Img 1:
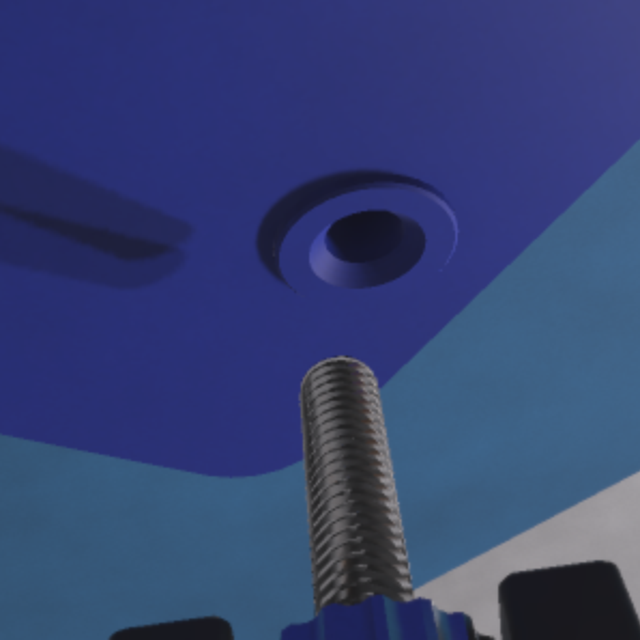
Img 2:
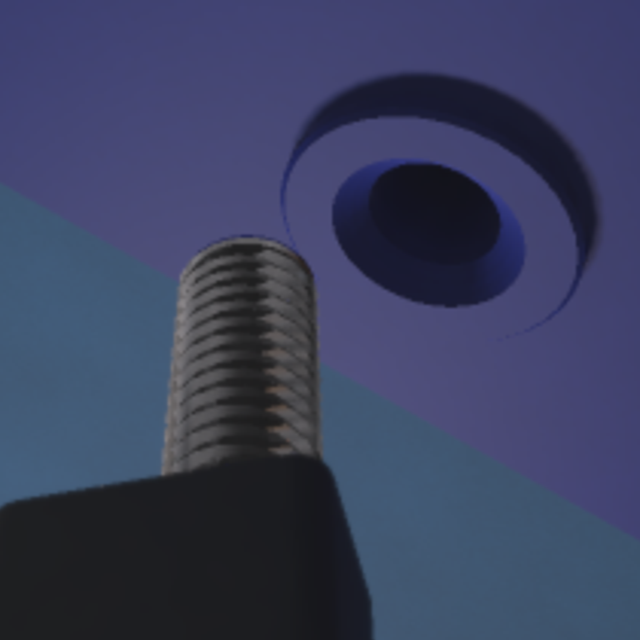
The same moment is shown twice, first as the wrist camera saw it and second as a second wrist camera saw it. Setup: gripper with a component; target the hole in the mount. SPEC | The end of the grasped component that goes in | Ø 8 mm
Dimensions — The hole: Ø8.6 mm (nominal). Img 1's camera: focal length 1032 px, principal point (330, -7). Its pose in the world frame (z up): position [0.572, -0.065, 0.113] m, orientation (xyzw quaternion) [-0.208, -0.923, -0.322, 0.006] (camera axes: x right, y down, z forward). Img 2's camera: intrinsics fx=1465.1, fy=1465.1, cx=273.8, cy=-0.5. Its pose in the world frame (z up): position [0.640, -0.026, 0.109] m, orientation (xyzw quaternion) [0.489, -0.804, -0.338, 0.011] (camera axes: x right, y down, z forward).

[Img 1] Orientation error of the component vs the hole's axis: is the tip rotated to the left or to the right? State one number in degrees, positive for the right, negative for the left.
1
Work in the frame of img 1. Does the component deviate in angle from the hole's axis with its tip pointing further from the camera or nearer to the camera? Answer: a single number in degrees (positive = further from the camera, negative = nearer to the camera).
19
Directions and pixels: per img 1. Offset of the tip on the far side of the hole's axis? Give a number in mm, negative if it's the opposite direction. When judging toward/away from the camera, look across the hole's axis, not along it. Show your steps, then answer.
Img 1: tip at (338, 386), hole at (367, 250)
Img 2: tip at (248, 286), hole at (426, 235)
Let g be the gap along the axis, d the offset away from img 1's camera, and s the offset to the right in img 1
s ≈ -5.6 mm
In img 1 it looks 12.3 mm out along the axis: 0.78 g + 0.62 d + 0.02 s = 12.3
In img 2 it looks -8.6 mm across the axis (right is positive): -0.88 d + 0.47 s = -8.6
Solving: g = 10.5 mm, d = 6.8 mm
Final answer: 6.8
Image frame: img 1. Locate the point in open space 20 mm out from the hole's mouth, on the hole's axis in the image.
(406, 428)
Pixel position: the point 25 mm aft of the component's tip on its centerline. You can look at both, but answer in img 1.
(364, 602)
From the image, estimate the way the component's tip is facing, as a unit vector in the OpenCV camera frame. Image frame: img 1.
[-0.07, -0.30, 0.95]
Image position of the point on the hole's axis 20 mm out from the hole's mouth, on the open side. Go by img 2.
(336, 496)
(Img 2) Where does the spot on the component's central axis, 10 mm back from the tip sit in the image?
(244, 414)
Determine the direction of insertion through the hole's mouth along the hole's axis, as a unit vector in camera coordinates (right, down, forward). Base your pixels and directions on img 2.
[0.31, -0.55, 0.77]
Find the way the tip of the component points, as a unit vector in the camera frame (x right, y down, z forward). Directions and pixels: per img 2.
[0.00, -0.48, 0.88]
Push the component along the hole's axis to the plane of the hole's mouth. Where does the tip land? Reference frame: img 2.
(302, 169)
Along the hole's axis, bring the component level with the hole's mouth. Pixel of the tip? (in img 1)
(323, 300)
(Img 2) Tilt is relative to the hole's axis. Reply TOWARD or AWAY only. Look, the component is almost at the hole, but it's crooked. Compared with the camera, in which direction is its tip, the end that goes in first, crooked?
AWAY
